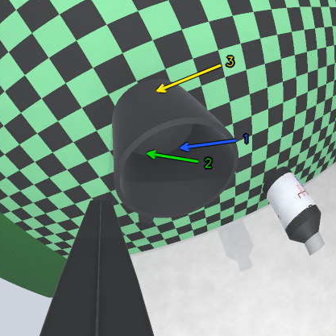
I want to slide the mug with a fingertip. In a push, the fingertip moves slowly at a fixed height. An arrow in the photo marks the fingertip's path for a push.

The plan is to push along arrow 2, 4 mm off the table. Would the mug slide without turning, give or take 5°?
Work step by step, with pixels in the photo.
The push goes from [197, 161] to [148, 153].
In the photo, it goes mostly left.
The center of mass is at [161, 145]. Projected to the push's height, it's at [154, 128].
The push's line passes below the center of mass.
Pushing left, below the center of mass, turns it clockwise.
Answer: No
